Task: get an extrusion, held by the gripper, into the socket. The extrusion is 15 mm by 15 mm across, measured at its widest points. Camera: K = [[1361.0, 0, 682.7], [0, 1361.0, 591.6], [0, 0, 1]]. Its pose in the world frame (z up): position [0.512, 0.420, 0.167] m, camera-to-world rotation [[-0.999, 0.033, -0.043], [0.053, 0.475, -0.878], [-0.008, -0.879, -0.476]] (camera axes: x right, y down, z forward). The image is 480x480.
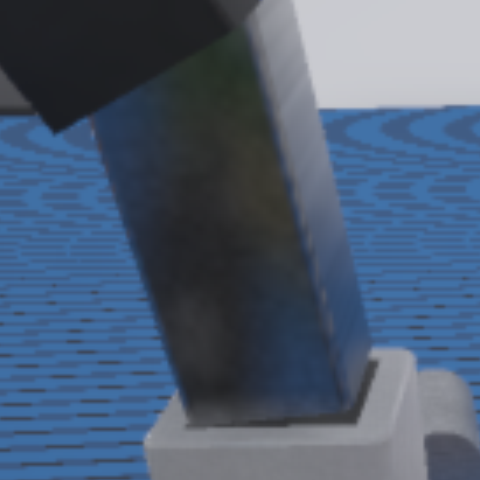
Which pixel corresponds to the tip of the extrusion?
(284, 382)

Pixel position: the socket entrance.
(287, 392)

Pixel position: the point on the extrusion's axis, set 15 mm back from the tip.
(241, 227)

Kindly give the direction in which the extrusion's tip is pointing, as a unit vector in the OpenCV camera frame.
[0.08, 0.82, 0.57]

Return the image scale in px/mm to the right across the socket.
11.0

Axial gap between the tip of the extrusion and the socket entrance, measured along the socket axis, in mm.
1 mm

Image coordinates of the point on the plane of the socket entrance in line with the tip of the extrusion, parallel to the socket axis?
(286, 392)

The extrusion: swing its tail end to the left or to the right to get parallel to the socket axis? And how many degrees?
Right, 6 deg

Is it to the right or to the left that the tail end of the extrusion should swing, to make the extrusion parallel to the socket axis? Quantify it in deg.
Right, 6 deg

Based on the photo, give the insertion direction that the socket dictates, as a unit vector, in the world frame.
[0.01, -0.06, -1.00]

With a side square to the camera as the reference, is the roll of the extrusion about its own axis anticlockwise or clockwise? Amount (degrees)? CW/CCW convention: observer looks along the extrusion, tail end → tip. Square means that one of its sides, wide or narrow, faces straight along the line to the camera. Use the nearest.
Clockwise, 17 deg

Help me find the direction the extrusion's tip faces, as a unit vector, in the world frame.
[-0.08, -0.11, -0.99]

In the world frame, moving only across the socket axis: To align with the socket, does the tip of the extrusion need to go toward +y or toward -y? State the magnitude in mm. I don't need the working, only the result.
0 mm
